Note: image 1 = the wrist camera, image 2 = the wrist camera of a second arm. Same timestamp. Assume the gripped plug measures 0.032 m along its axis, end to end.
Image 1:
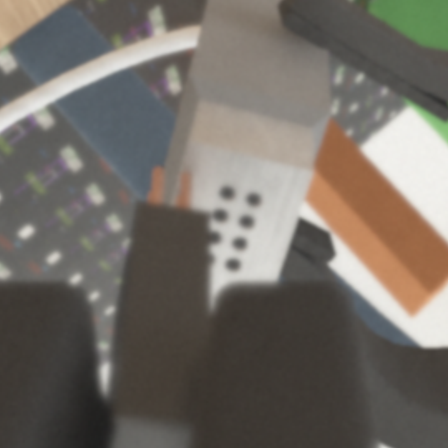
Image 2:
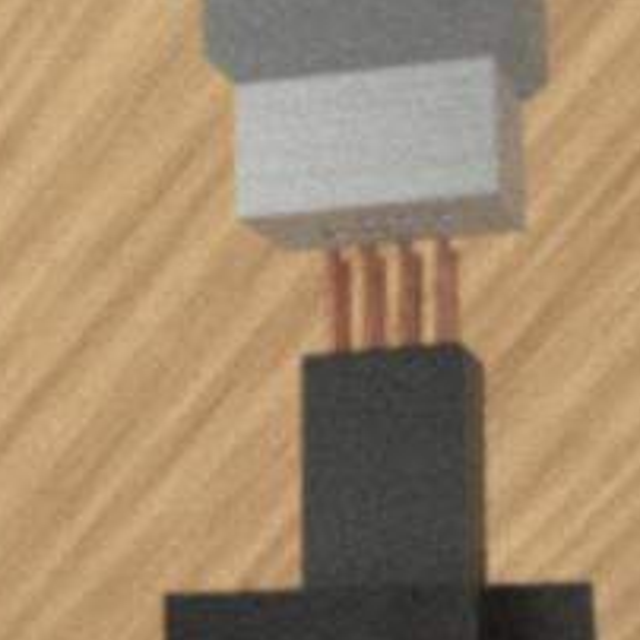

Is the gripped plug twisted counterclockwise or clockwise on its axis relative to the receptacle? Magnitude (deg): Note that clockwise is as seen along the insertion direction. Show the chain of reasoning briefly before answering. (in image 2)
Across its tip, its midline runs from [333, 256] to [452, 244]
Matched to the receptacle, that would run from [332, 256] to [453, 245]
So it's rolled about 2° counterclockwise
Answer: counterclockwise, 2°
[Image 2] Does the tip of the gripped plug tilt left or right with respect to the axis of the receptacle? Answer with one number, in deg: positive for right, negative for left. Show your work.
Tip at [392, 250]
20 mm back along its center line: [394, 541]
If it were straight, that would be at [400, 544]
The difference has a component of 5.4 px left
At about 14.98 px/mm, that's 5.4 / 14.98 = 0.4 mm
Its rear end leans asin(0.4 / 20) = 1° that way, so its tip points right
Answer: 1
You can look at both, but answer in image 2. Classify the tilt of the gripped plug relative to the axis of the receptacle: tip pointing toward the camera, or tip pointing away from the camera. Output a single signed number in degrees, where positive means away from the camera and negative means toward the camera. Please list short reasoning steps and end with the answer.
If it were straight, the gripped plug would be seen about 78° from end-on
It's seen about 73° from end-on
Its rear end leans 78 - 73 = 5° toward the camera, so its tip points away from the camera
Answer: 5
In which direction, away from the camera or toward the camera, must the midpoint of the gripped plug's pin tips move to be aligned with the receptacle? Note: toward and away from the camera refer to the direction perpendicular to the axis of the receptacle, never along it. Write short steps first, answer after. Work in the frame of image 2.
Image 2: tip at [392, 250], receptacle at [384, 225]
Image 1: tip at [165, 208], receptacle at [230, 230]
Let g be the gap along the axis, d the offset away from image 2's camera, and s the offset to the right in image 2
s ≈ 0.4 mm
In image 2 it looks 1.7 mm out along the axis: 0.98 g + 0.22 d = 1.7
In image 1 it looks -6.1 mm across the axis (right is positive): -0.93 d - 0.36 s = -6.1
Solving: g = 0.3 mm, d = 6.4 mm
Answer: toward
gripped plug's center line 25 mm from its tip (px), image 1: [153, 410]
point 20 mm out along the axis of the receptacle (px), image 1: [212, 379]
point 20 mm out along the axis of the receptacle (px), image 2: [393, 533]
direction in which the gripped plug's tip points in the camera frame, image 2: [0.00, -0.99, 0.14]
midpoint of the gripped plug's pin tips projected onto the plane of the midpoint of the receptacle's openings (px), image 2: [392, 245]
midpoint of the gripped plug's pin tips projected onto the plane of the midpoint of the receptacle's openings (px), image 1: [165, 206]
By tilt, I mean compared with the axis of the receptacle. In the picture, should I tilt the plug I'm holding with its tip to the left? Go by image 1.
No
